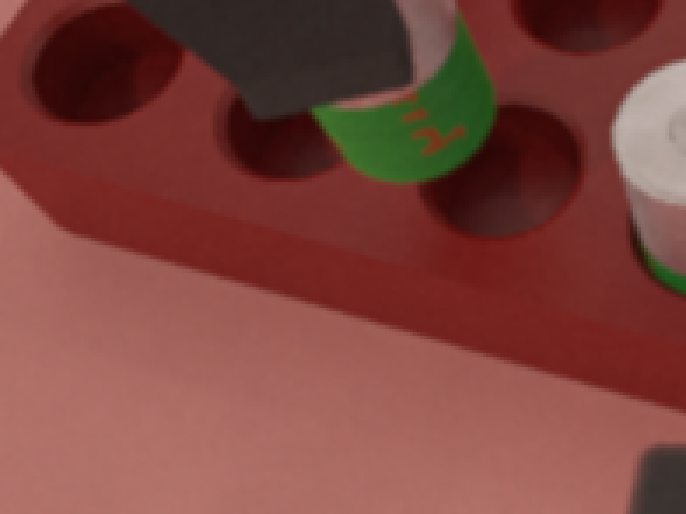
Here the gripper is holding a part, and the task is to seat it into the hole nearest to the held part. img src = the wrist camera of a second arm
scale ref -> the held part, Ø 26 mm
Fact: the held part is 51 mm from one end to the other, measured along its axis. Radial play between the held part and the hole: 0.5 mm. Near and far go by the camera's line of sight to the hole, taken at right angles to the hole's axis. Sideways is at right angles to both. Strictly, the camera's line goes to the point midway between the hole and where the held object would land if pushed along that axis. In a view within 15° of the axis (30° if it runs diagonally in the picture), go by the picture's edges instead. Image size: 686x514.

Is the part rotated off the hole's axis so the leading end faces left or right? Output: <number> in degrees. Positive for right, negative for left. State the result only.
2

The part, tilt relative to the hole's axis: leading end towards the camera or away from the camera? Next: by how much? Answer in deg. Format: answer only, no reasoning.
0 degrees

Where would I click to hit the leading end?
[416, 112]

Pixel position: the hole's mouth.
[502, 164]

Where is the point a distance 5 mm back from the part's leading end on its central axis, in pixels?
[406, 96]

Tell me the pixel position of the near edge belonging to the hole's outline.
[531, 224]

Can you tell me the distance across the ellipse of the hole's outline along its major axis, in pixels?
158 px

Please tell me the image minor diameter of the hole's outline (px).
129 px

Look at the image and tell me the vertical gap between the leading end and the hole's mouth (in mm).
22.5 mm

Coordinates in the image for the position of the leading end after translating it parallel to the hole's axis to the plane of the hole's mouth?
[449, 180]
